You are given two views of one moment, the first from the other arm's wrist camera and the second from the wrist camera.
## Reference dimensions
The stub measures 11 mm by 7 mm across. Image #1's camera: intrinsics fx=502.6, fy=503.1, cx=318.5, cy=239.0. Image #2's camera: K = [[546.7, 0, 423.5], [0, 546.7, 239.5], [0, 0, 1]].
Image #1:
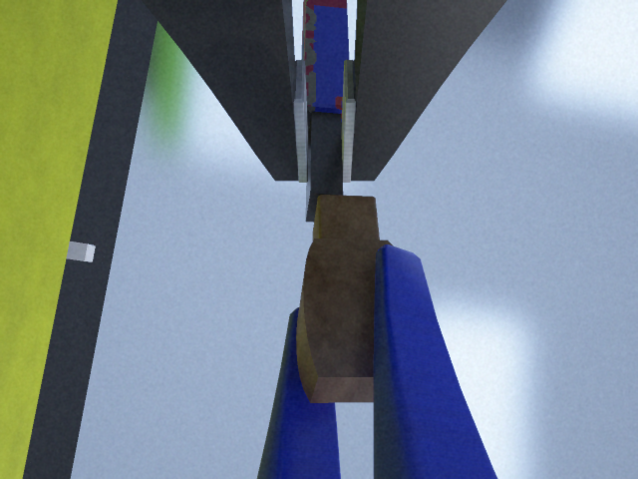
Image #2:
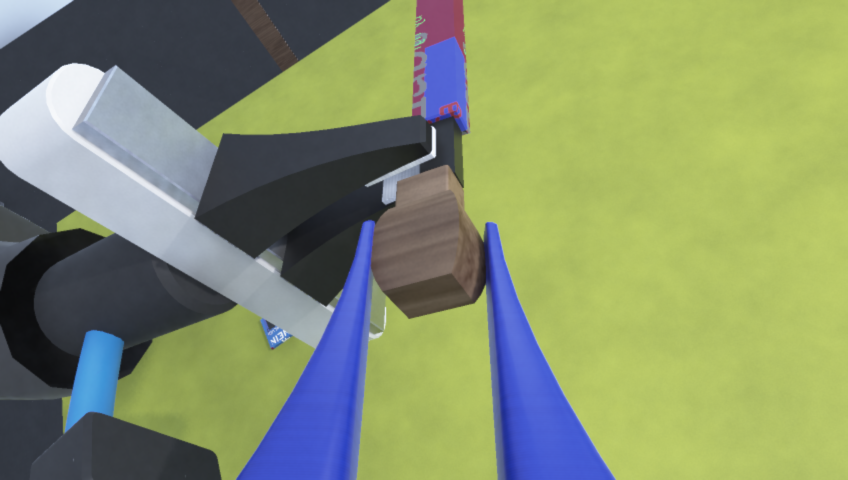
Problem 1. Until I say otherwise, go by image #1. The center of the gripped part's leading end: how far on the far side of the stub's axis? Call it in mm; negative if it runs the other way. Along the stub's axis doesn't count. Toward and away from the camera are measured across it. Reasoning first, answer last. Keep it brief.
Image #1: leading end at (342, 216), stub at (323, 208)
Image #2: leading end at (430, 186), stub at (441, 185)
Let g be the gap along the axis, d the offset away from image #1's camera, and s the offset to the right in image #1
s ≈ 4.0 mm
In image #1 it looks 1.5 mm out along the axis: 0.82 g + 0.57 d - 0.01 s = 1.5
In image #2 it looks 0.1 mm out along the axis: 0.74 g - 0.35 d - 0.58 s = 0.1
Solving: g = 2.7 mm, d = -1.2 mm
So: -1.2
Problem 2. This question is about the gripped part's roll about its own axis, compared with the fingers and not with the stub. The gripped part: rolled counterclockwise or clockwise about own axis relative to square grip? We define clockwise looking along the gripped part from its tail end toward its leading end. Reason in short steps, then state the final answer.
Across its leading end, its midline runs from (314, 215) to (369, 216)
Square in the fingers, that would run from (318, 208) to (364, 223)
So it's rolled about 26° counterclockwise
So: counterclockwise
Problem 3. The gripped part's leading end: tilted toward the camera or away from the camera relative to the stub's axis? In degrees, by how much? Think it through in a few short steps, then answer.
If it were straight, the gripped part would be seen about 56° from end-on
It's seen about 57° from end-on
Its tail end leans 57 - 56 = 1° away from the camera, so its leading end points toward the camera
So: toward, 1°
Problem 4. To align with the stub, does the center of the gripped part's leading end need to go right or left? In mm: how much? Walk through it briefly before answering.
Leading end at (342, 216), stub at (323, 208)
Gap along the axis ≈ 2.8 mm
Pushed straight on, it lands at (342, 205)
Its miss has a component of 18.4 px right
Scale that way ≈ 4.59 px/mm
Offset = 18.4 / 4.59 = 4.0 mm
So: left, 4.0 mm
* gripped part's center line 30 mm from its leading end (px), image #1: (350, 353)
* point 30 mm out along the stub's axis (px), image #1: (323, 340)
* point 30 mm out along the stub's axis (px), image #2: (442, 272)
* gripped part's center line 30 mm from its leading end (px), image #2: (429, 273)
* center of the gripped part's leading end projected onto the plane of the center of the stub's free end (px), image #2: (430, 178)
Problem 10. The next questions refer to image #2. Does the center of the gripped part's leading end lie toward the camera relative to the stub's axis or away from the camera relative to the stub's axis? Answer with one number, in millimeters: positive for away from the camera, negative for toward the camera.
-2.8
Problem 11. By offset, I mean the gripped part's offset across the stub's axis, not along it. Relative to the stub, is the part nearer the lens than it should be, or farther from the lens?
Nearer
